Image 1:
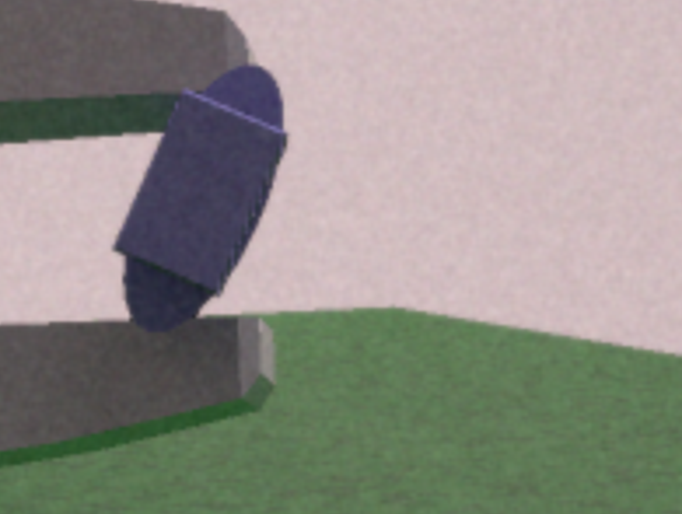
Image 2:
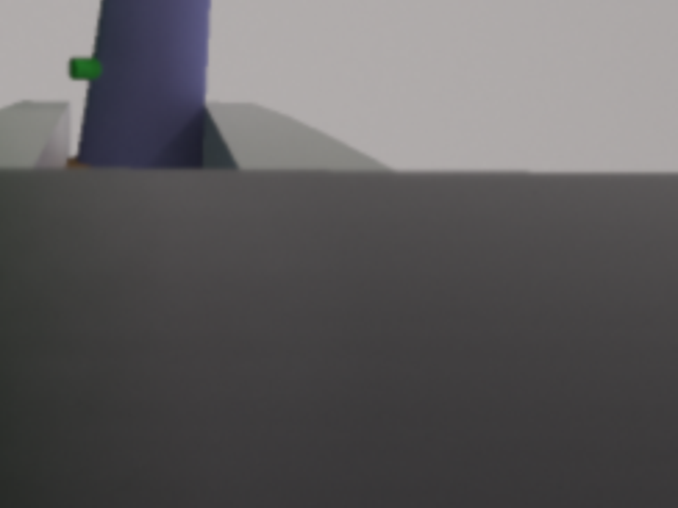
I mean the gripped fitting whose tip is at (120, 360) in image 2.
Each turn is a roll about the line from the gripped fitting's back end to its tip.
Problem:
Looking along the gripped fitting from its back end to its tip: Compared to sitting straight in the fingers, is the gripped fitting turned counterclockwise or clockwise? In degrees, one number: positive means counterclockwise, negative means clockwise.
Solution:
+26
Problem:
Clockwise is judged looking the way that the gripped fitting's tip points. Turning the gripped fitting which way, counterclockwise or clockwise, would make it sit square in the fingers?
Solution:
clockwise
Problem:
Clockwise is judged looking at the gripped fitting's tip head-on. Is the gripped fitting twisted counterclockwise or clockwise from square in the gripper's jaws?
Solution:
clockwise
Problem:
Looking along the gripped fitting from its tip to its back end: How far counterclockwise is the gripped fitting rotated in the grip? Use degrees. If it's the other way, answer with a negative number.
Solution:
-26
